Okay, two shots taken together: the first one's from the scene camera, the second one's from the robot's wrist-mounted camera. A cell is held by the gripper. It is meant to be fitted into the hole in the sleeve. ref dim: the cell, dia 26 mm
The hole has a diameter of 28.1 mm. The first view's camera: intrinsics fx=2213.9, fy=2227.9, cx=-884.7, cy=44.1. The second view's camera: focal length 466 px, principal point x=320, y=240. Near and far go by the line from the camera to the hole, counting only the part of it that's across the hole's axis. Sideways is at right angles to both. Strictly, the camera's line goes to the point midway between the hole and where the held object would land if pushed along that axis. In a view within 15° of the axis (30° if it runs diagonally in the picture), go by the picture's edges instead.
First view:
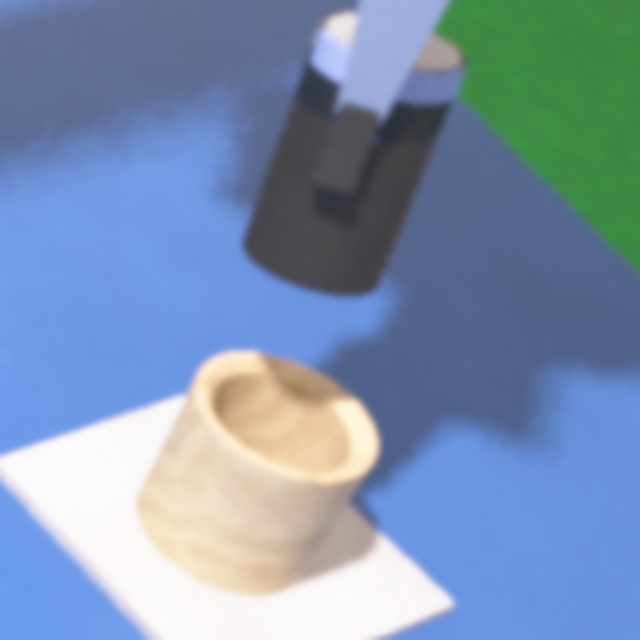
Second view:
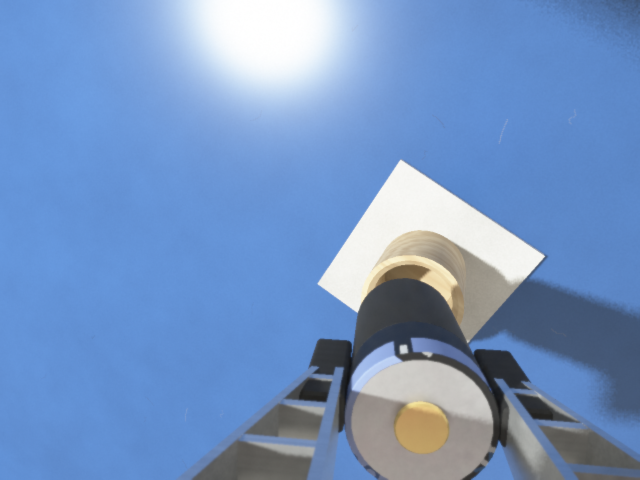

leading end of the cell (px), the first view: x=309, y=263
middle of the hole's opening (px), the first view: x=285, y=415
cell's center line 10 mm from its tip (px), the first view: x=325, y=221
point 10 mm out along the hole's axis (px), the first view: x=303, y=381
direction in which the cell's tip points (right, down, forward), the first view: [-0.09, 0.89, 0.44]
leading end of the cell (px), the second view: x=404, y=323
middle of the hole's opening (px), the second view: x=410, y=304
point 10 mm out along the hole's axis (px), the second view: x=407, y=315
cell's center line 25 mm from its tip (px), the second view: x=410, y=362
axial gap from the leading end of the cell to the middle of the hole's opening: 36.3 mm
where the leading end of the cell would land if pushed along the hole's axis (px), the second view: x=418, y=280
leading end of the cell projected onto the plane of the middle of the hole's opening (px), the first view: x=241, y=388
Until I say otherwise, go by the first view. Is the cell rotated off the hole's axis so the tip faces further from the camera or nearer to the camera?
nearer
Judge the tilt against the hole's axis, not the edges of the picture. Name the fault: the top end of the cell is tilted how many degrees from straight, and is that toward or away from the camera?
10 degrees away from the camera
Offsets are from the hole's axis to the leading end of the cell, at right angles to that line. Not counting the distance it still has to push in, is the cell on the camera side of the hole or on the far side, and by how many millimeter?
On the far side, 1.5 mm.
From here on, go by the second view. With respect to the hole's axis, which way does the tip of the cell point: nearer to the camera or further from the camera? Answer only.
further
